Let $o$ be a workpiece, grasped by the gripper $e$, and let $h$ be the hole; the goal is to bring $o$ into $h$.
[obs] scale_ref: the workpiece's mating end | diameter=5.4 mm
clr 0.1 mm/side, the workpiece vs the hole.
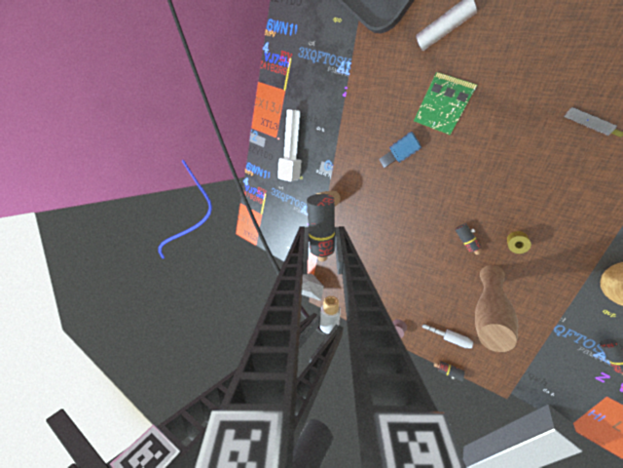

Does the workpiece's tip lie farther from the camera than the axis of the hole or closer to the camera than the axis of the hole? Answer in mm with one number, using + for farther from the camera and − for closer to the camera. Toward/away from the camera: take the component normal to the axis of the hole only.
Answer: 5.1
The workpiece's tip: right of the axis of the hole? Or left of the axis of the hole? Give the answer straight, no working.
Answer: Left
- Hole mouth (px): (331,300)
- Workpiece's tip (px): (322,258)
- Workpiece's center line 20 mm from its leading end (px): (321,229)
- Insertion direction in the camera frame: [-0.02, 0.83, 0.56]
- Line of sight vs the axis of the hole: 44 deg
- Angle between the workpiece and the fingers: 90 deg
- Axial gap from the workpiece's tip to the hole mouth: 27.7 mm
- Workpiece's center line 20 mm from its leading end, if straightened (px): (324,229)
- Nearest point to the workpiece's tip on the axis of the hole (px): (334,265)
